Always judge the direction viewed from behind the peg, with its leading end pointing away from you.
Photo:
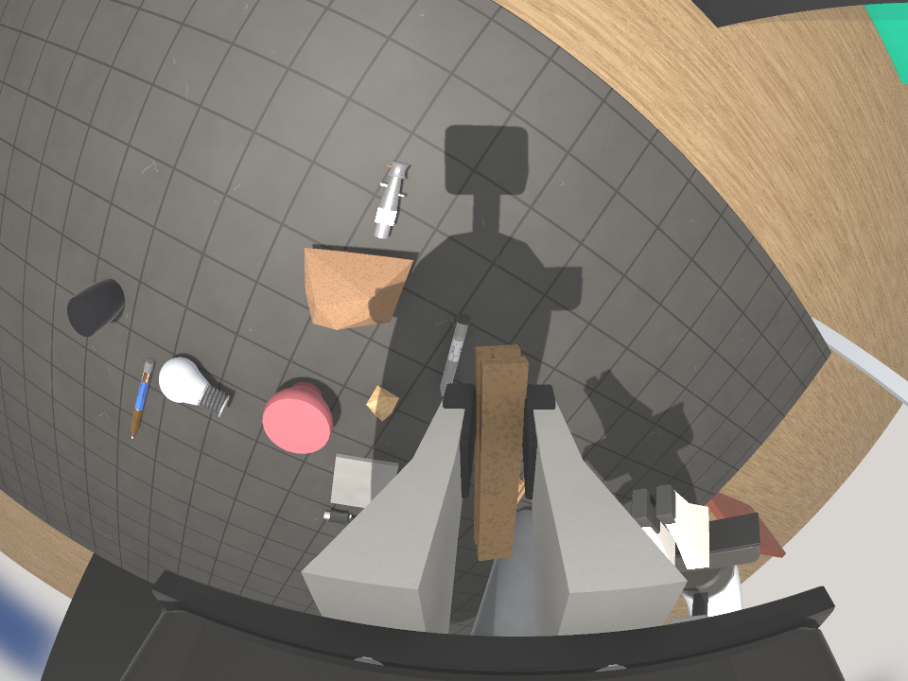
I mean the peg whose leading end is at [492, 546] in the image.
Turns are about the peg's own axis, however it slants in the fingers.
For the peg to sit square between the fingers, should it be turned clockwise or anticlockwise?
clockwise
